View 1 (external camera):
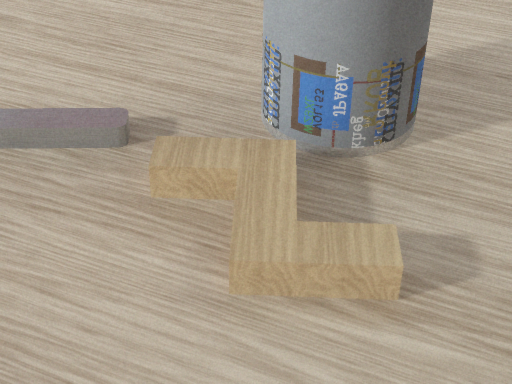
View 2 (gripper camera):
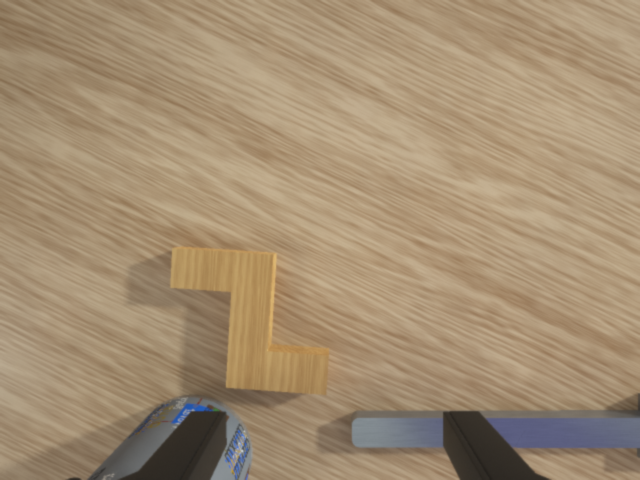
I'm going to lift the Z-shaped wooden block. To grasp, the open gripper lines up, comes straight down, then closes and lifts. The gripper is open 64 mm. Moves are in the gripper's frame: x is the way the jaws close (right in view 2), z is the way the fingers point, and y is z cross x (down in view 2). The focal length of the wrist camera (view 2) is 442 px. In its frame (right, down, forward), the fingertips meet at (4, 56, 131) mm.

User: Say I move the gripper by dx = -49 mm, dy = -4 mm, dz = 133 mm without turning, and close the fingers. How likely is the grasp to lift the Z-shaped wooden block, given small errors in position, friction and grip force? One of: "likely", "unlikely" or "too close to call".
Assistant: likely

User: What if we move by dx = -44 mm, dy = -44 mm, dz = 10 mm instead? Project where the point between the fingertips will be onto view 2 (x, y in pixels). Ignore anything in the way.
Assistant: (194, 278)

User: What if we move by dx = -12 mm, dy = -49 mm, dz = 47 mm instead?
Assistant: (301, 252)
